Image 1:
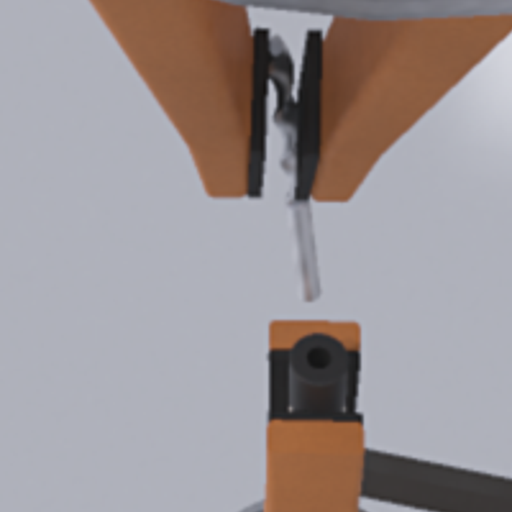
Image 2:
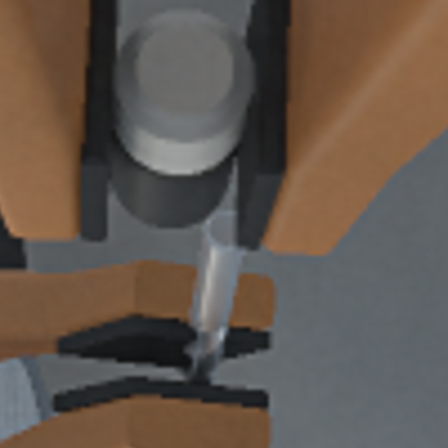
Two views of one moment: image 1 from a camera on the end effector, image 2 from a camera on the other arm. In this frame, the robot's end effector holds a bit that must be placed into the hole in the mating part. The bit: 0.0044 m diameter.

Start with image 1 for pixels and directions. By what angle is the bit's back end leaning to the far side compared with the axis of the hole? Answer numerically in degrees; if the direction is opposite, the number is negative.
0.2

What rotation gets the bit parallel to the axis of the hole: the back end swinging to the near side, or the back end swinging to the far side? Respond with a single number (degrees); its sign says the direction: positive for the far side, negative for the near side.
-0.2
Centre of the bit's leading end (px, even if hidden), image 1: [309, 293]
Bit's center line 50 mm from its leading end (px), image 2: [200, 363]

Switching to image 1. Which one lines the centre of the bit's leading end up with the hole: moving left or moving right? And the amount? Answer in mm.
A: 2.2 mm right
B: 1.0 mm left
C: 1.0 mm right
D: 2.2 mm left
A

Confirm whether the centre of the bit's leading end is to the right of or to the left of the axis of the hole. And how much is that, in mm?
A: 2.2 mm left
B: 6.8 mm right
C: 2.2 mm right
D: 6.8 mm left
A
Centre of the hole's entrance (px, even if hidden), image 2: [170, 171]
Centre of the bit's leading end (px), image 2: [226, 229]
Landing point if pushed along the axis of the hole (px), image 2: [235, 195]

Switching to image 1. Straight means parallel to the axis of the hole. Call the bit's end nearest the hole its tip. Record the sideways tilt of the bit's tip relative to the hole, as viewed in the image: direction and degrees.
Right, 5.0°
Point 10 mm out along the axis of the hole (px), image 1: [320, 331]
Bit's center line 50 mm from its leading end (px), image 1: [286, 117]

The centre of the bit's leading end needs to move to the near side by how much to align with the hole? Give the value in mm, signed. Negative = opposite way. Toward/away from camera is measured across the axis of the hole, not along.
6.2
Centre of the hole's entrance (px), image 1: [318, 358]
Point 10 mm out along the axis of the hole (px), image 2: [165, 199]
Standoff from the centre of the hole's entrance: 12.9 mm
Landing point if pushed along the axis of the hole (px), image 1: [308, 329]
